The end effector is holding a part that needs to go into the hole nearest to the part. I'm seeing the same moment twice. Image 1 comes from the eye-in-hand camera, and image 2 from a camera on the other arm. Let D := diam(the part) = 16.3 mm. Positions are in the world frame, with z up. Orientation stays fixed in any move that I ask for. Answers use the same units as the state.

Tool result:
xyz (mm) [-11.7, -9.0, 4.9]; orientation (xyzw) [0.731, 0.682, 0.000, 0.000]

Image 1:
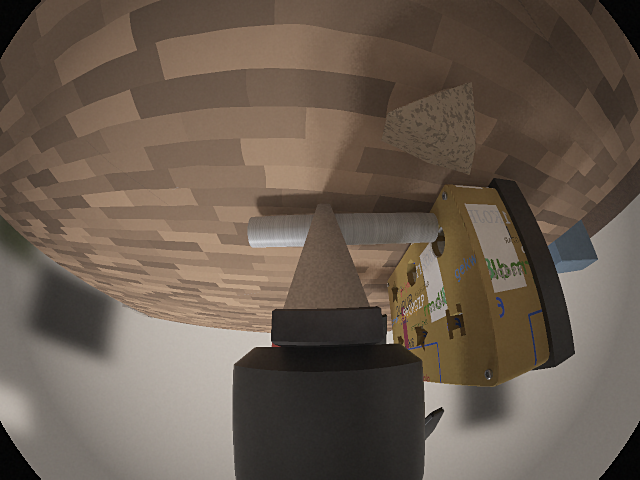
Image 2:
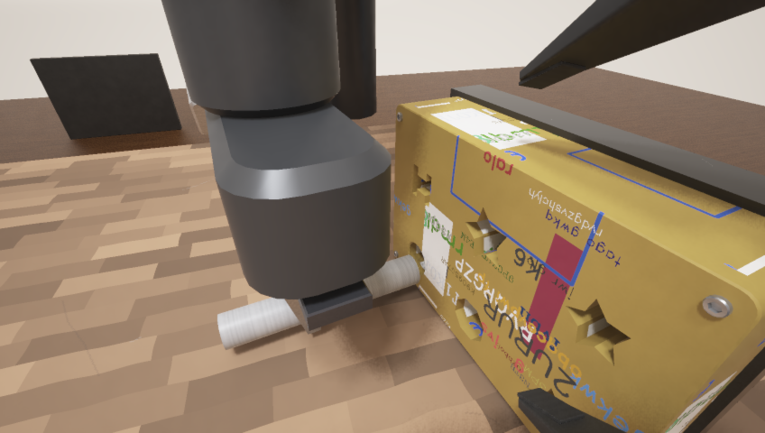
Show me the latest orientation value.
[0.731, 0.682, 0.000, 0.000]

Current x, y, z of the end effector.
[-11.7, -9.0, 4.9]

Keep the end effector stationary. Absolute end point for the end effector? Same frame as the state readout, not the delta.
[-11.7, -9.0, 4.9]
